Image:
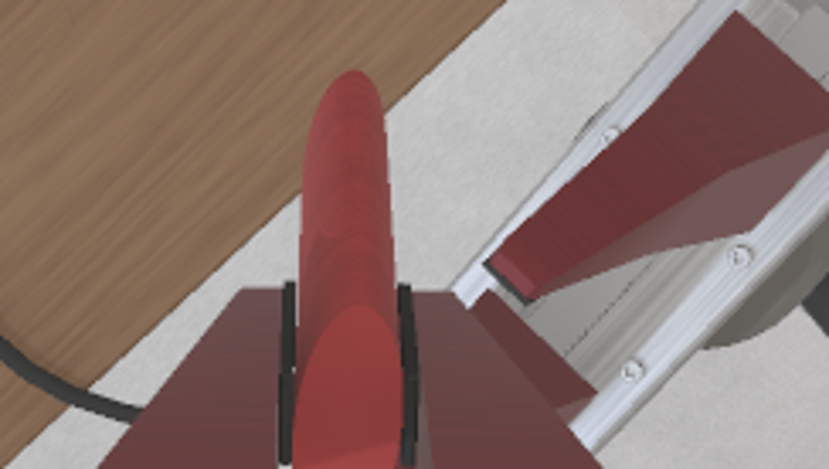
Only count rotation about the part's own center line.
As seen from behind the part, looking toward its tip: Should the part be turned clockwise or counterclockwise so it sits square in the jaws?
Counterclockwise

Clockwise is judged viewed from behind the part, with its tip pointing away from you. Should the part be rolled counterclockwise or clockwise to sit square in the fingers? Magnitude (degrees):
Counterclockwise, 4.3°

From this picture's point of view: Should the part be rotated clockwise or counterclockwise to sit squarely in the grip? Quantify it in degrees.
Counterclockwise, 4.3°
